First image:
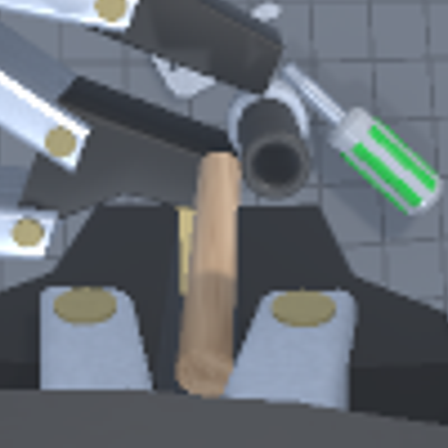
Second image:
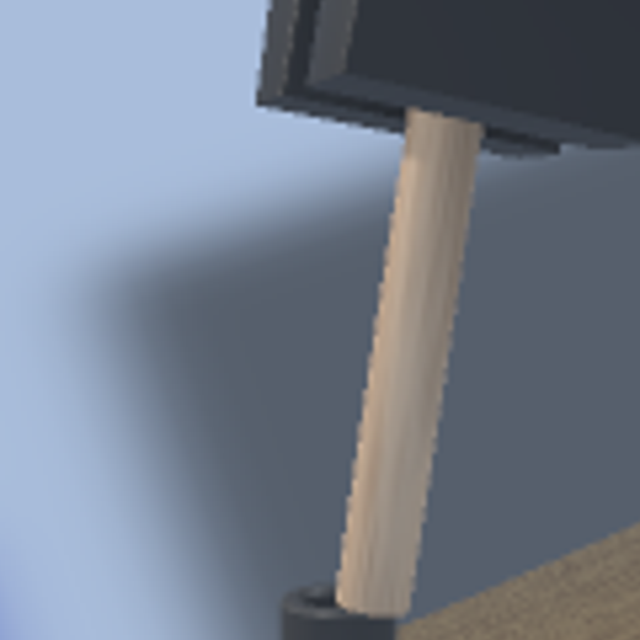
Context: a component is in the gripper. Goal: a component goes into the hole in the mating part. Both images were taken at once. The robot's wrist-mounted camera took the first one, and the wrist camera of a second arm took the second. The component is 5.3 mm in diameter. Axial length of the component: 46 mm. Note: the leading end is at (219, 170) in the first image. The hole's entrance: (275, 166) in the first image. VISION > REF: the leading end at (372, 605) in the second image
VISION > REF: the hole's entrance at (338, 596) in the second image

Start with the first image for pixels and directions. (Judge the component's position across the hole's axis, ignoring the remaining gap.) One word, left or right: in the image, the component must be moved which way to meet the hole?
right

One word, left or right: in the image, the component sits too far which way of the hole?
left

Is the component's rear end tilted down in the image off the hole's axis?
yes

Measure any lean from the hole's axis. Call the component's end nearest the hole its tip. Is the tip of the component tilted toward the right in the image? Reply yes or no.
yes

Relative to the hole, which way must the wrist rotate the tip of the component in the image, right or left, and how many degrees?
Left, 2 degrees
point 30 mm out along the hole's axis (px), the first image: (291, 239)
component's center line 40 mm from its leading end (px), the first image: (209, 336)
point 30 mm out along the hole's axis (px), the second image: (337, 205)
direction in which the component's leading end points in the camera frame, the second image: [-0.15, 0.99, 0.01]
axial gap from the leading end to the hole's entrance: 1.1 mm
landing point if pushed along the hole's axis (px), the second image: (372, 621)
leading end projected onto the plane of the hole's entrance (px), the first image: (219, 168)

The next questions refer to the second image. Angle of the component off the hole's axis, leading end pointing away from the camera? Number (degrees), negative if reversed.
-1
